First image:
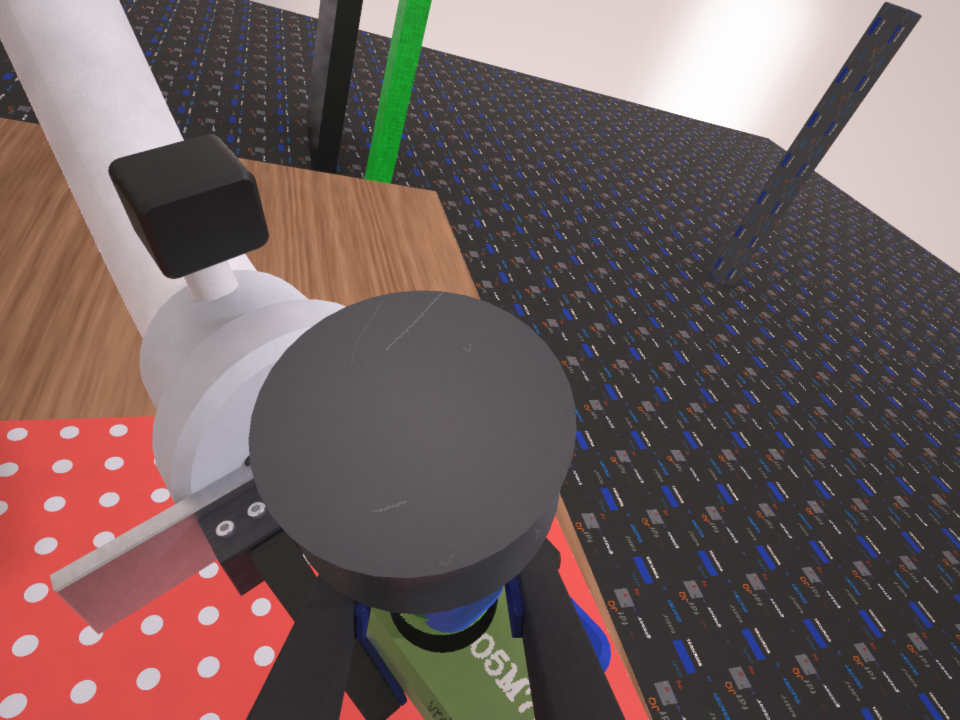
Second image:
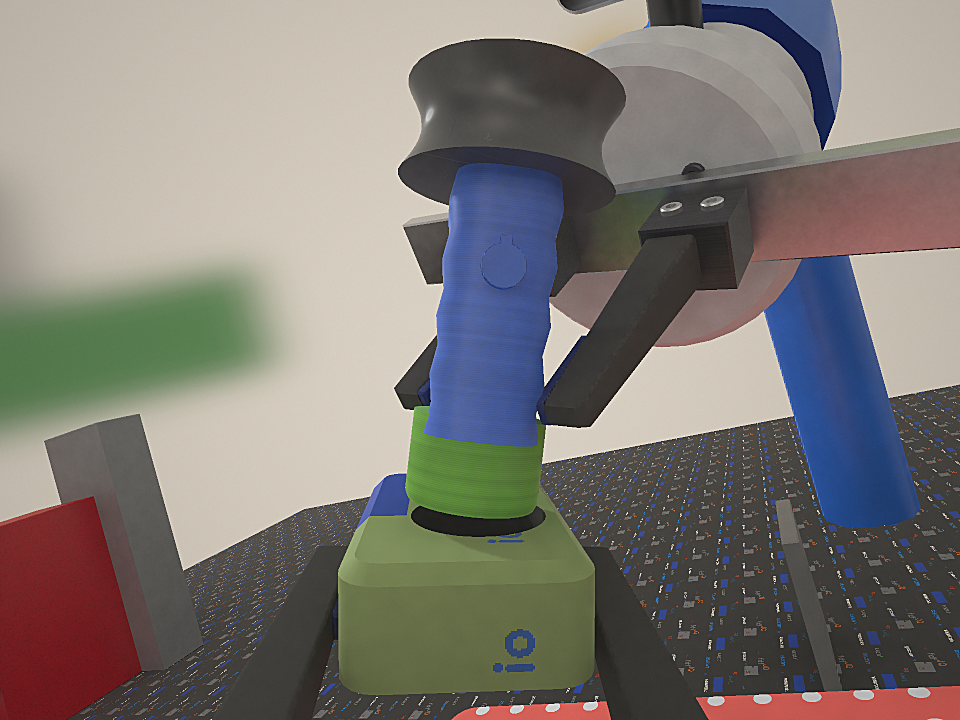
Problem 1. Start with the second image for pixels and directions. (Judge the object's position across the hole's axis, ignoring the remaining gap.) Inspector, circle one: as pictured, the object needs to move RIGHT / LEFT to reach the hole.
Right
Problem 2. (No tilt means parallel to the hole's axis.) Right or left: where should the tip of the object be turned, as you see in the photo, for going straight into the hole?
right
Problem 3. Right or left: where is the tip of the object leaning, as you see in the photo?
left
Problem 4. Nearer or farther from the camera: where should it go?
farther
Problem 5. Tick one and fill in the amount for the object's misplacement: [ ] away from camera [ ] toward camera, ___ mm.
Toward camera, 2 mm
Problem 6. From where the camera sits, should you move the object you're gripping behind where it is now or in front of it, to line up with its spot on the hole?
Behind
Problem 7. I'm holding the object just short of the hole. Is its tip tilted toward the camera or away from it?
Toward the camera.
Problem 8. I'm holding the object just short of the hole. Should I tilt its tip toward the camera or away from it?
Away from the camera.
